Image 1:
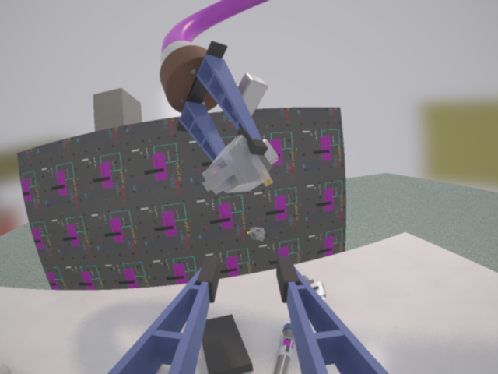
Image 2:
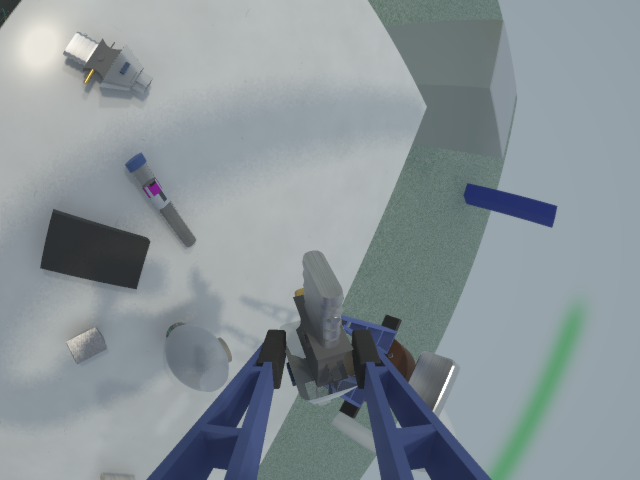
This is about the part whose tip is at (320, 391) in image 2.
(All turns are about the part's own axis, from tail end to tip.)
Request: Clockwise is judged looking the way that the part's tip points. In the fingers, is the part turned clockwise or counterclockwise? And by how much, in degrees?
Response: Counterclockwise, 19°
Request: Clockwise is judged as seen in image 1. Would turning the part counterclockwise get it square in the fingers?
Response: Yes
